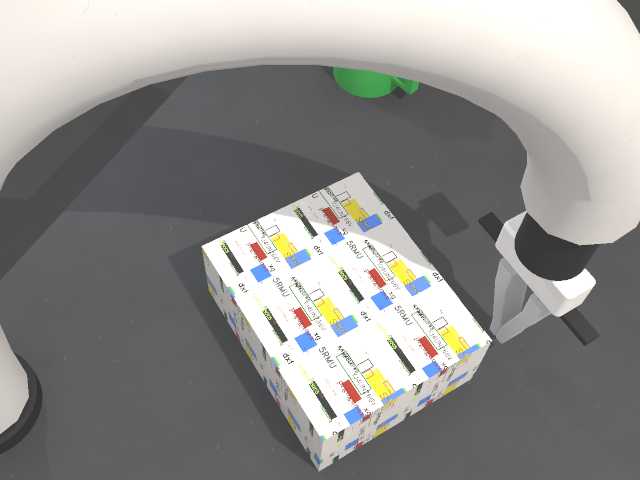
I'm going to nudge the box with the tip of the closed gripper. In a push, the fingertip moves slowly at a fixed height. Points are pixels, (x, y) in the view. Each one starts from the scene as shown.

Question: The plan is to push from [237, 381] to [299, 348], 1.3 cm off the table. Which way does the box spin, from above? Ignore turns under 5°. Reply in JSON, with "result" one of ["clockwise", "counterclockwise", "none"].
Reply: {"result": "none"}

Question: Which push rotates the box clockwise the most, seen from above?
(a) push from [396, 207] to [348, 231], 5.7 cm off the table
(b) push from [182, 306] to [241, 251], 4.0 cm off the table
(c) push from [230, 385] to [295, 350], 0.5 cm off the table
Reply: (b)

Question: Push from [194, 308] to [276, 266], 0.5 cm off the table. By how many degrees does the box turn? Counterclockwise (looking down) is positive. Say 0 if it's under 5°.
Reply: -26
